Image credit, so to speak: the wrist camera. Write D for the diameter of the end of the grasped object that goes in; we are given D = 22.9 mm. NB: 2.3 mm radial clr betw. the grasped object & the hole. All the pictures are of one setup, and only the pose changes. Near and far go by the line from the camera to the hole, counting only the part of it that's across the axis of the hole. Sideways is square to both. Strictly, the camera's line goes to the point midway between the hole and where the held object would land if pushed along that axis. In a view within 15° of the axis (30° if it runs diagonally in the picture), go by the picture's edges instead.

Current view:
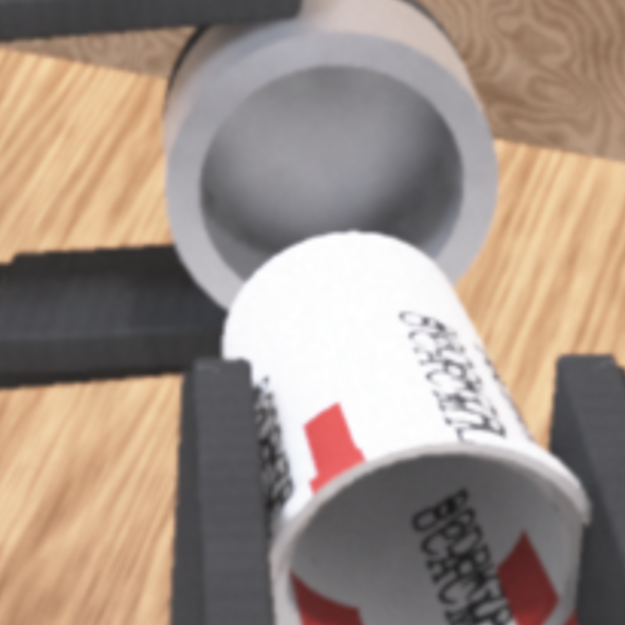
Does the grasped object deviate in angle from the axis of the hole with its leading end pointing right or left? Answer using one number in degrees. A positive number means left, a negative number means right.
4.9
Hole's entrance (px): (331, 190)
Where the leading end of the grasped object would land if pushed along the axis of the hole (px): (323, 242)
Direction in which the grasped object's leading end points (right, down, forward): [-0.06, -0.49, 0.87]

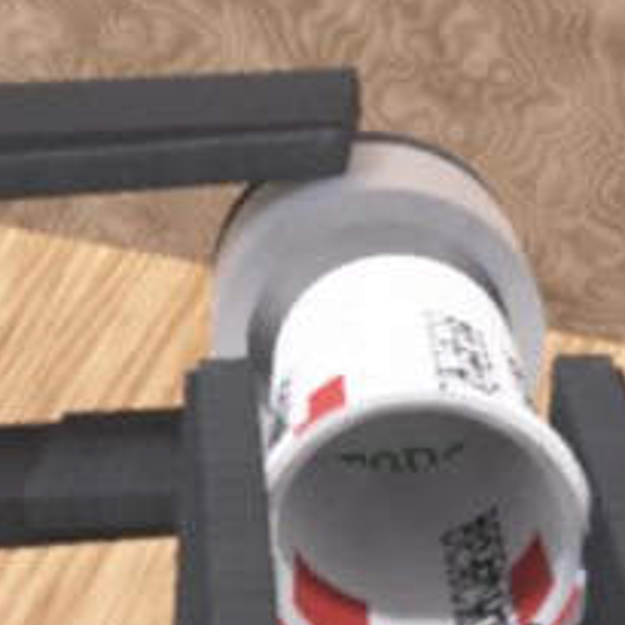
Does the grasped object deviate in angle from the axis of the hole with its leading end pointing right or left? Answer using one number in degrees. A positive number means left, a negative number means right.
-1.6
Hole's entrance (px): (378, 346)
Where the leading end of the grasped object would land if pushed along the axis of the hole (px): (379, 306)
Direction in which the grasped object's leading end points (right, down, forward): [0.10, -0.35, 0.93]

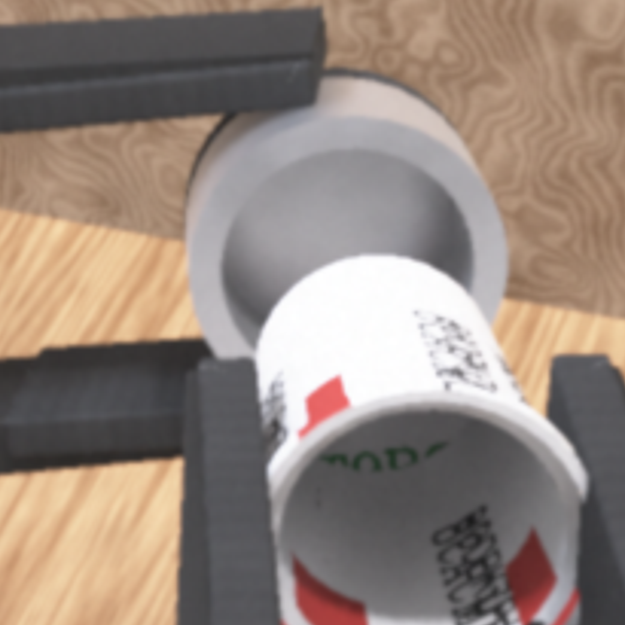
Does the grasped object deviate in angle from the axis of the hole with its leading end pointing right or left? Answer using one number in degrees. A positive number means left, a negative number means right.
0.0
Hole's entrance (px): (347, 270)
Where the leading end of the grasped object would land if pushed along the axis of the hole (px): (347, 270)
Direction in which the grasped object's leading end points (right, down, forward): [0.05, -0.35, 0.94]

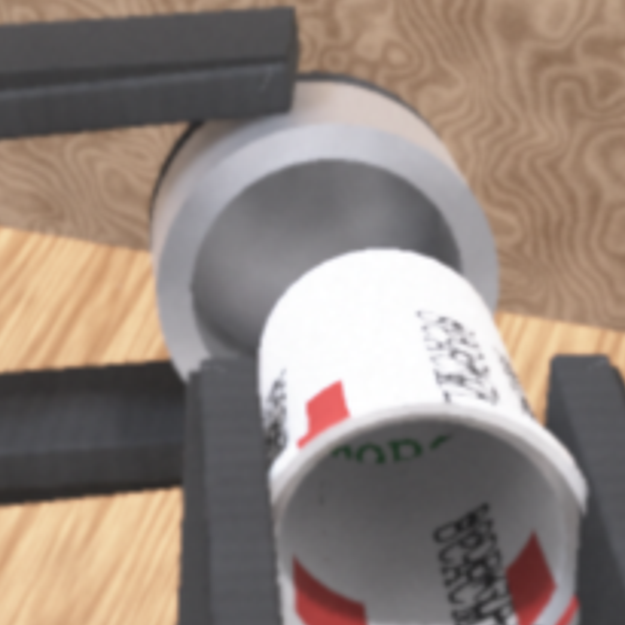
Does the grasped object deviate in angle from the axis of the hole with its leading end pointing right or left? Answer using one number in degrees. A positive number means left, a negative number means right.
-2.9
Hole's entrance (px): (326, 289)
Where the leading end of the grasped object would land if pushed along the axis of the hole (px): (362, 317)
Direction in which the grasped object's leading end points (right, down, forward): [0.06, -0.38, 0.92]

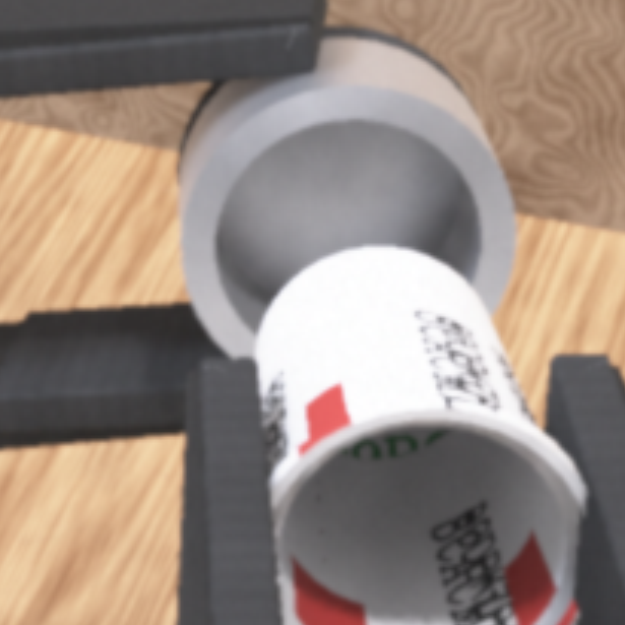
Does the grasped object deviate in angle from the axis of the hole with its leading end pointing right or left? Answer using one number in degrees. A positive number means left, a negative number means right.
0.0
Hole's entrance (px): (347, 245)
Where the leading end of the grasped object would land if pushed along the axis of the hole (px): (356, 281)
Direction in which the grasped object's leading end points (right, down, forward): [0.05, -0.40, 0.92]

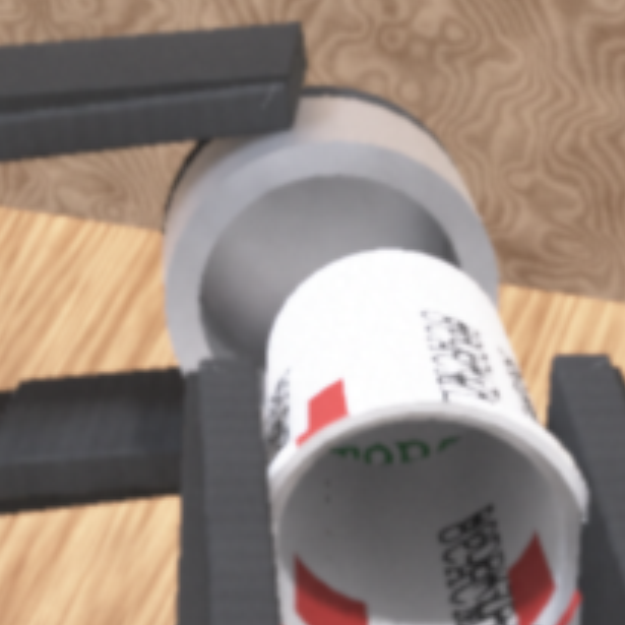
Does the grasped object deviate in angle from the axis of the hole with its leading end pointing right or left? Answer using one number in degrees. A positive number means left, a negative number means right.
-2.2
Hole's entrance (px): (331, 300)
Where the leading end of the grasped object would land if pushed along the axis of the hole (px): (368, 298)
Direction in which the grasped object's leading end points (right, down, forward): [0.08, -0.38, 0.92]

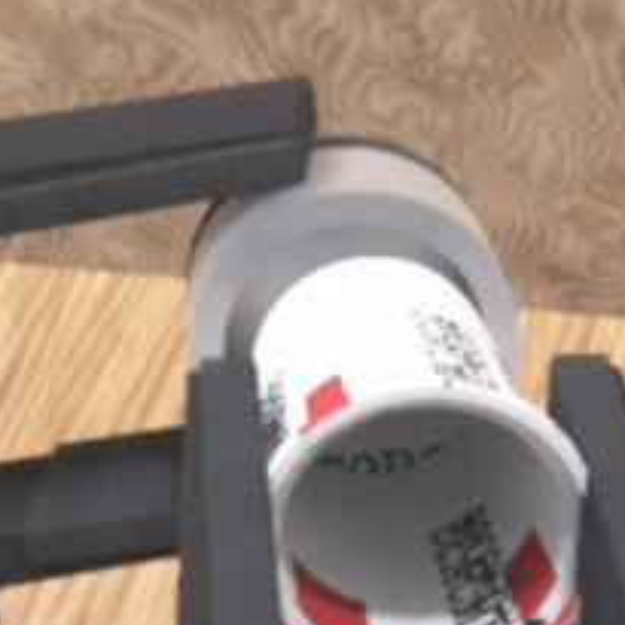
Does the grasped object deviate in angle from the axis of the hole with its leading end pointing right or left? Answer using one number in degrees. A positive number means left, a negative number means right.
0.6
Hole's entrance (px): (354, 348)
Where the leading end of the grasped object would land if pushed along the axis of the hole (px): (353, 306)
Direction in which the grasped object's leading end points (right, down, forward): [0.04, -0.34, 0.94]

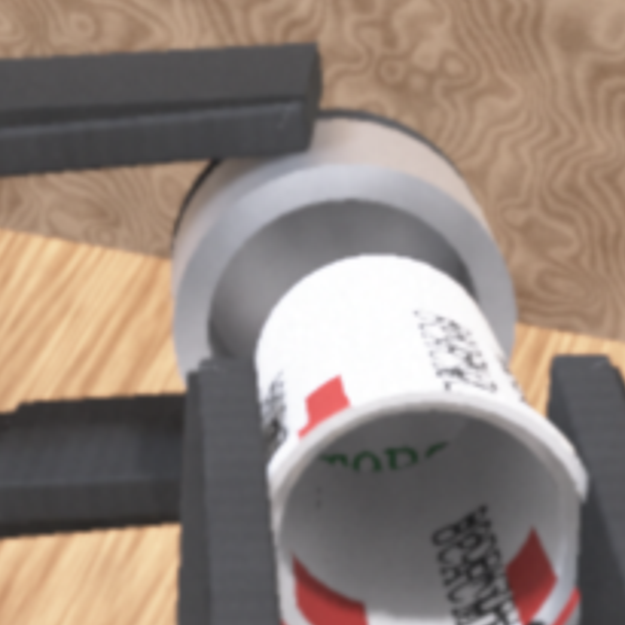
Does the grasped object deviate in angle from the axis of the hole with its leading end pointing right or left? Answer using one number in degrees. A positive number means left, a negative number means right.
0.1
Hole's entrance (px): (343, 328)
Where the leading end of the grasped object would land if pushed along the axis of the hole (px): (363, 329)
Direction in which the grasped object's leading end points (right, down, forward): [0.05, -0.35, 0.94]
